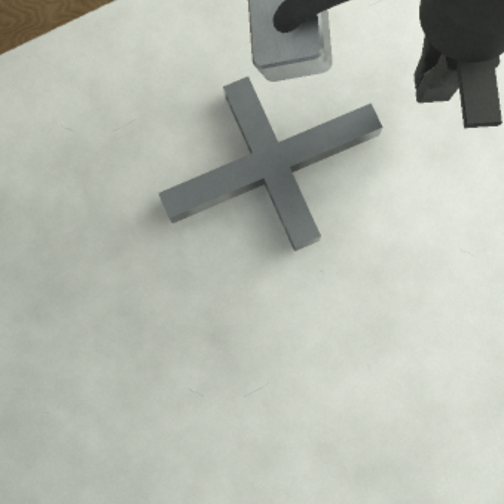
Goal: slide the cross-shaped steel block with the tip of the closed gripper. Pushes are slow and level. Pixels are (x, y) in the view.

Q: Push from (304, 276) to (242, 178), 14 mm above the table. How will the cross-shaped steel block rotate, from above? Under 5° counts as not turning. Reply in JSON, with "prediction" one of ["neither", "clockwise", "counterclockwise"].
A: {"prediction": "clockwise"}

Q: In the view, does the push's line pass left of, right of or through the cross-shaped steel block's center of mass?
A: Left of it
